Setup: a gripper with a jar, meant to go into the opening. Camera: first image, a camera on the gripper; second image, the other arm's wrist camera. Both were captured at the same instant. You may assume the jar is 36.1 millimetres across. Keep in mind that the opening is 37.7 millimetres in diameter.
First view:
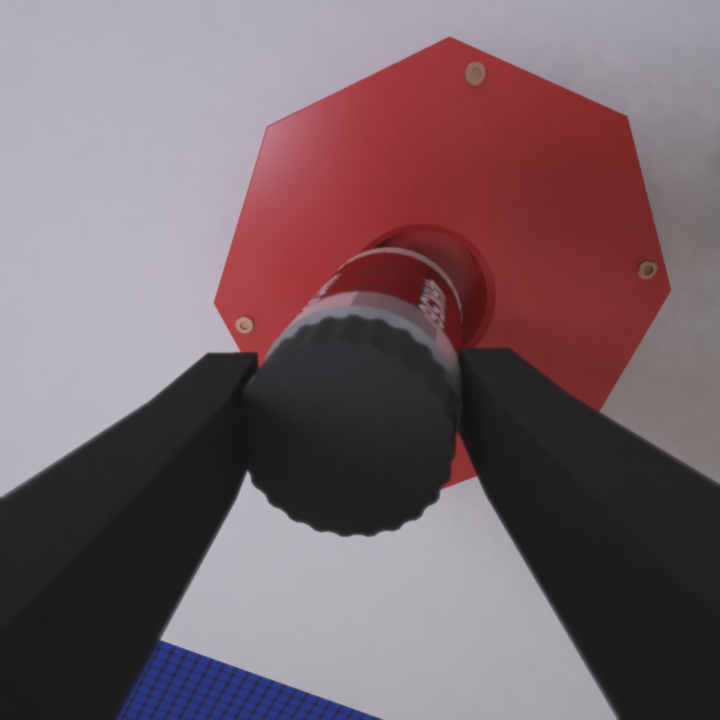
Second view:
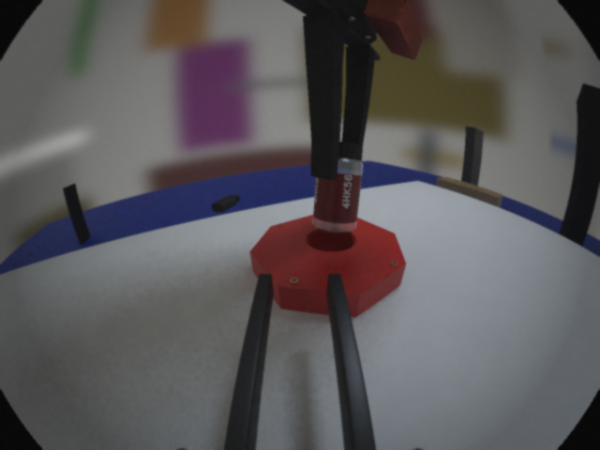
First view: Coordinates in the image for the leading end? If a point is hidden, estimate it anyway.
[390, 315]

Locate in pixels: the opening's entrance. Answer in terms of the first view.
[418, 302]

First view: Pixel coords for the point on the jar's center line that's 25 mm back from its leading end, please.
[378, 349]

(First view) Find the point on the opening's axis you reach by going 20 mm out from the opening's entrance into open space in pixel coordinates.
[427, 325]

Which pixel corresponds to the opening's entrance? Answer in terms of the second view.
[331, 238]

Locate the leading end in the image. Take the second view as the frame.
[334, 227]

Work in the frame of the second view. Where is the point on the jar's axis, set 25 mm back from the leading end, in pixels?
[337, 197]

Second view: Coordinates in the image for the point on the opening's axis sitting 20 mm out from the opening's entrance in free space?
[331, 215]

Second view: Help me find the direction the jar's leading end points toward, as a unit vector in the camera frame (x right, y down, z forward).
[-0.06, 0.96, 0.27]

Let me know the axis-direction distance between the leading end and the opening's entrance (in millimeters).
7 mm

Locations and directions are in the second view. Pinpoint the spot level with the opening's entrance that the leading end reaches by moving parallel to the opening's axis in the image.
[333, 234]

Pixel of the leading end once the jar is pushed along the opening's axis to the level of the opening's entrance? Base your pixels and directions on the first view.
[389, 308]

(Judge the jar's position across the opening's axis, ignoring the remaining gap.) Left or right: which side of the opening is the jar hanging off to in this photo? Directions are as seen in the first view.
left

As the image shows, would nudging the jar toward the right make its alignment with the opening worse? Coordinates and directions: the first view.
No

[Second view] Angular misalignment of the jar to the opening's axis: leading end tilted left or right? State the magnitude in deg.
Left, 4 deg

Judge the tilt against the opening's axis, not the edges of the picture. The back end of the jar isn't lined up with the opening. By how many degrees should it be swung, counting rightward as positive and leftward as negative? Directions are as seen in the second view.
-4°
